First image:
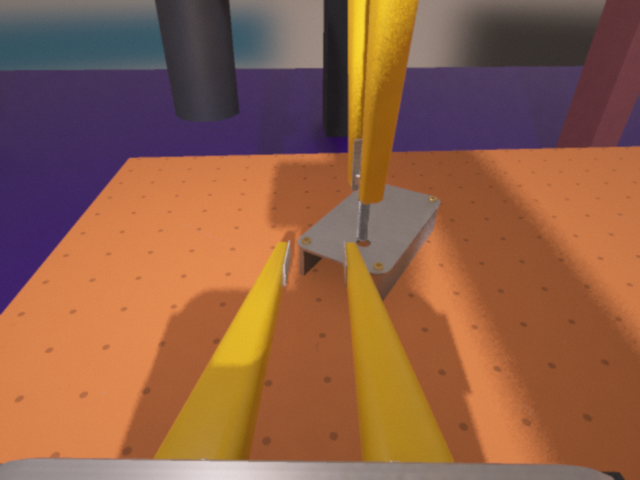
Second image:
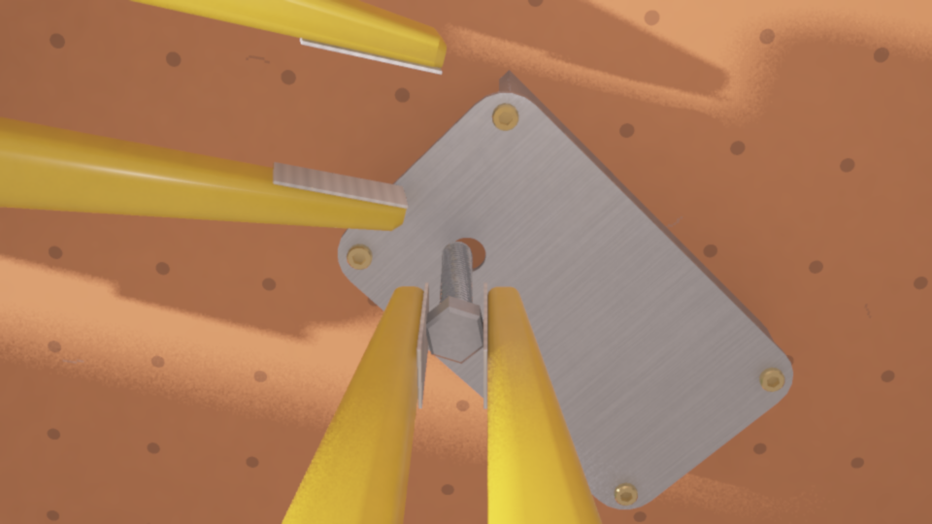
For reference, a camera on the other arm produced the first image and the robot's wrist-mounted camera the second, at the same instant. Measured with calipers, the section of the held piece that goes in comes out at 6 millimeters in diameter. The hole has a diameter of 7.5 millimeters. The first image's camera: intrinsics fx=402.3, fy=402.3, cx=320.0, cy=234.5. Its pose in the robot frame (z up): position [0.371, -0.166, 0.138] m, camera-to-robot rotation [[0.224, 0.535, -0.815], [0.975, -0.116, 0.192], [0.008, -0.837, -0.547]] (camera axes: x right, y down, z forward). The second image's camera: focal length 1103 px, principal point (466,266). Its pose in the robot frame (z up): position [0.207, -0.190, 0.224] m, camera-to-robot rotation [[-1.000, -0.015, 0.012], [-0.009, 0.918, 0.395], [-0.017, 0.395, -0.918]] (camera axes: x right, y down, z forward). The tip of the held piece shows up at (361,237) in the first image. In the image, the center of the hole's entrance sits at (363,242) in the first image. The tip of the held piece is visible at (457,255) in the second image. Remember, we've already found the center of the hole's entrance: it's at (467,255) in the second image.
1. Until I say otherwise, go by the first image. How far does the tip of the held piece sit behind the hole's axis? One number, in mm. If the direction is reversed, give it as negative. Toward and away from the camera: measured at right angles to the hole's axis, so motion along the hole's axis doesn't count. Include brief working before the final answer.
The first image: tip at (361,237), hole at (363,242)
The second image: tip at (457,255), hole at (467,255)
Let g be the gap along the axis, d the offset away from the first image's camera, and s the offset to the right in the first image
s ≈ -1.1 mm
In the first image it looks 2.3 mm out along the axis: 0.83 g + 0.56 d = 2.3
In the second image it looks -1.9 mm across the axis (right is positive): 0.95 d - 0.32 s = -1.9
Solving: g = 4.4 mm, d = -2.4 mm
Final answer: -2.4
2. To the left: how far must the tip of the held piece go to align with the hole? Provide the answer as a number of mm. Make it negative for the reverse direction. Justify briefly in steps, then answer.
Tip at (361,237), hole at (363,242)
Gap along the axis ≈ 4.4 mm
Pushed straight in, it lands at (361,245)
Its miss has a component of 2.1 px to the left
Scale that way ≈ 1.97 px/mm
Offset = 2.1 / 1.97 = 1.1 mm
Final answer: -1.1
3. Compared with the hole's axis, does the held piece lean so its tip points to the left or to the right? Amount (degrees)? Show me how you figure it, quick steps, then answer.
Tip at (361,237)
10 mm back along its center line: (362,220)
If it were straight, that would be at (363,220)
The difference has a component of 0.2 px to the left
At about 2.05 px/mm, that's 0.2 / 2.05 = 0.1 mm
Its back end leans asin(0.1 / 10) = 1° that way, so its tip points to the right
Final answer: 1° right
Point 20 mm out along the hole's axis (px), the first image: (366,208)
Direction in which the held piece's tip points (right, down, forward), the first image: [0.00, 0.85, 0.53]
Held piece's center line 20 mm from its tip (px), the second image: (456,298)
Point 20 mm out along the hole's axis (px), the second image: (465,297)
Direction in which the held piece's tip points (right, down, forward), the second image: [0.00, -0.39, 0.92]
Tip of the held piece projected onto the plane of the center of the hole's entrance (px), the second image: (457,246)
